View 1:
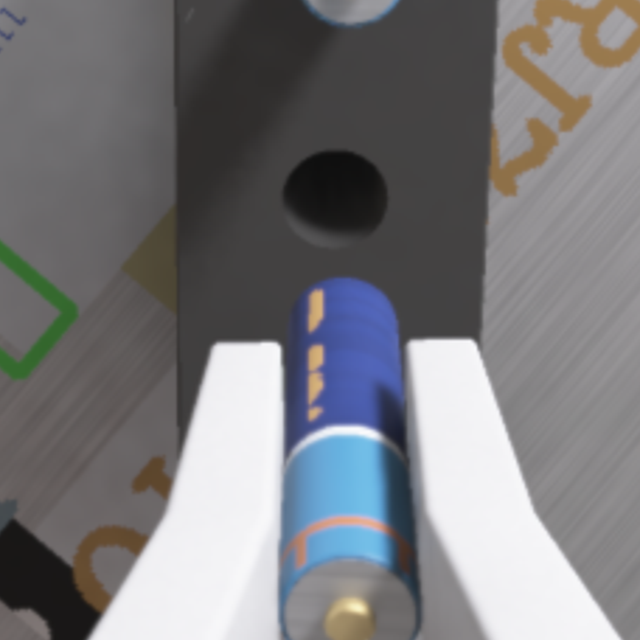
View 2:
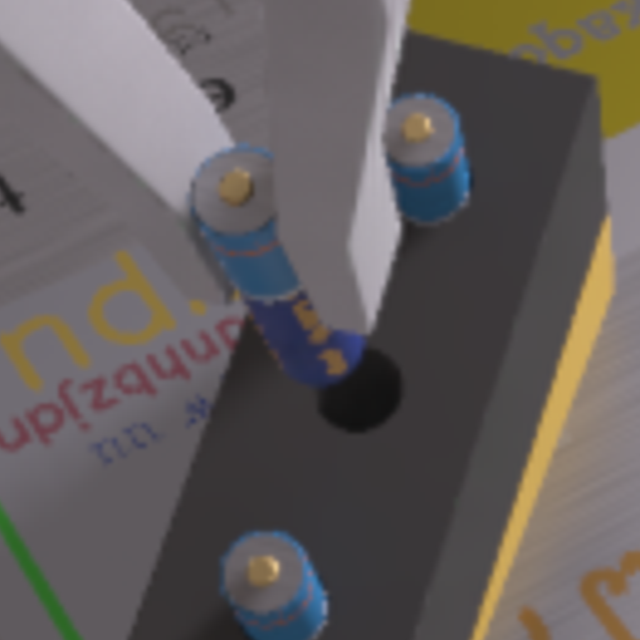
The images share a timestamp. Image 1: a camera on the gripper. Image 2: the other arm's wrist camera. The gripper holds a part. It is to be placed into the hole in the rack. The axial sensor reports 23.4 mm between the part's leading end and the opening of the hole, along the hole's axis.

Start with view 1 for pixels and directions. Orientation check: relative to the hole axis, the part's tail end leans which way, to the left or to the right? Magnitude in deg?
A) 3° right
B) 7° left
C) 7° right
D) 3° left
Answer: D

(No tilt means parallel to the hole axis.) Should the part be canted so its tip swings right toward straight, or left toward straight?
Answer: Left

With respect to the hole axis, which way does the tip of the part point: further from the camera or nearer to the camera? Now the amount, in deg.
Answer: 0°

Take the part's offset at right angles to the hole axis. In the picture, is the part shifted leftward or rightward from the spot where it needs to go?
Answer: It's shifted leftward.

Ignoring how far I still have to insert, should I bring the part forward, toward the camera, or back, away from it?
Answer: I should bring it forward.

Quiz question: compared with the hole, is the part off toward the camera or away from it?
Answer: Away from it
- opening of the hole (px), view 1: (334, 199)
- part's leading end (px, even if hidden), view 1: (342, 325)
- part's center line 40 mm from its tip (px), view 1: (349, 582)
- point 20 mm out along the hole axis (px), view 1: (347, 279)
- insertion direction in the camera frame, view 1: [-0.01, -0.30, 0.95]
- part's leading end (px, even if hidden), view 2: (320, 345)
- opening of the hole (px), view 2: (358, 389)
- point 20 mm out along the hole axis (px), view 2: (337, 332)
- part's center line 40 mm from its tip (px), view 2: (246, 207)
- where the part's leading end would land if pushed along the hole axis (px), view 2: (345, 411)
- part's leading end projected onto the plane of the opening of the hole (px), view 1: (328, 226)
